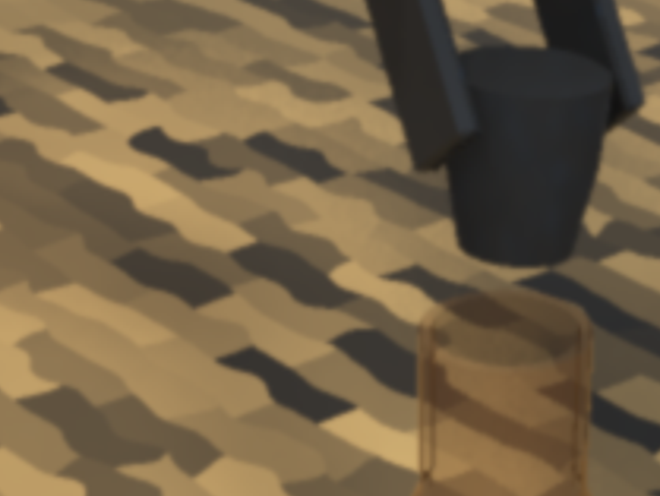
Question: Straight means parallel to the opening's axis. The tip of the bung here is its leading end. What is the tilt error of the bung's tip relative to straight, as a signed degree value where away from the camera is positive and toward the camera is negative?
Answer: -4.0°
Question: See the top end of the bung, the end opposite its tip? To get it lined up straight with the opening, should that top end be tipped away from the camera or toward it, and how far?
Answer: Toward the camera, 4.0 degrees.
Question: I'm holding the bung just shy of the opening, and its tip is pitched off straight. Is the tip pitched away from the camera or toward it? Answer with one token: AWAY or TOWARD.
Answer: TOWARD
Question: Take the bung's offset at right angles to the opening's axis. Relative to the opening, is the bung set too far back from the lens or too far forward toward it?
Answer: Too far forward toward the lens, 2.5 mm.
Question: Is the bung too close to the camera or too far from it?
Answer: Too close
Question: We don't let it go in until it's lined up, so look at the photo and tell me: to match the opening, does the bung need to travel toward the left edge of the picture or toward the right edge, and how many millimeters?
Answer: Toward the left edge, 1.4 mm
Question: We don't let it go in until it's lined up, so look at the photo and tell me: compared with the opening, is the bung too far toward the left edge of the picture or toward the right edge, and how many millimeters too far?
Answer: Toward the right edge, 1.4 mm
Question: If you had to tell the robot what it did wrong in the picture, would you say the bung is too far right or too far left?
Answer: I'd say it's too far right.
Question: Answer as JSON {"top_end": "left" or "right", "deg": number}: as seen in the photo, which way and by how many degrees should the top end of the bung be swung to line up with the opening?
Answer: {"top_end": "left", "deg": 3.2}
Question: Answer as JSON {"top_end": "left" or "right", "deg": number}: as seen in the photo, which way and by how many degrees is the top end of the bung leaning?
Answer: {"top_end": "right", "deg": 3.2}
